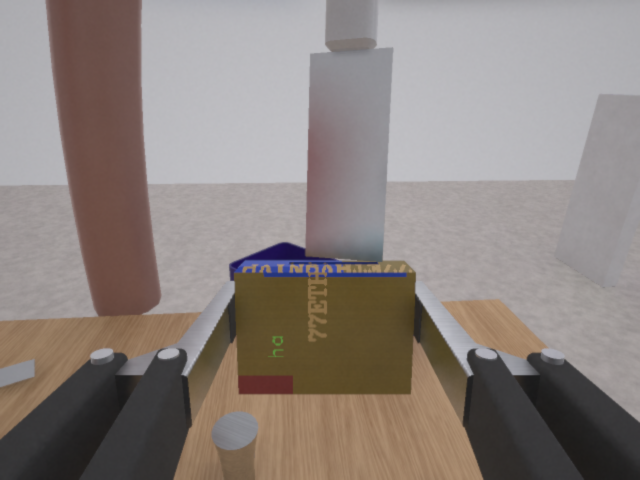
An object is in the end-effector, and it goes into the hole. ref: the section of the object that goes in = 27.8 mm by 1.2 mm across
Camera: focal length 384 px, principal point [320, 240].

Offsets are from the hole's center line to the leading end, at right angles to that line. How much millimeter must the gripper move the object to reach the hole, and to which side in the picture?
3.3 mm to the left
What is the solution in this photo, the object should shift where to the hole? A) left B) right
A
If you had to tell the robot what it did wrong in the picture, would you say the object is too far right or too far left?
I'd say it's too far right.
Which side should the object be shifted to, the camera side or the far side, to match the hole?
The camera side, 2.6 mm.
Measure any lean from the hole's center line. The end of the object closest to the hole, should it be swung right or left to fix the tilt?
It should be swung right.
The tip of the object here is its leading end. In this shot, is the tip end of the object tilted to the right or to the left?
It's tilted to the left.
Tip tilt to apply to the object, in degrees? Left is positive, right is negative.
-2°
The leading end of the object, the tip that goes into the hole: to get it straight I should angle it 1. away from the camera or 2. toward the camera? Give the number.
1
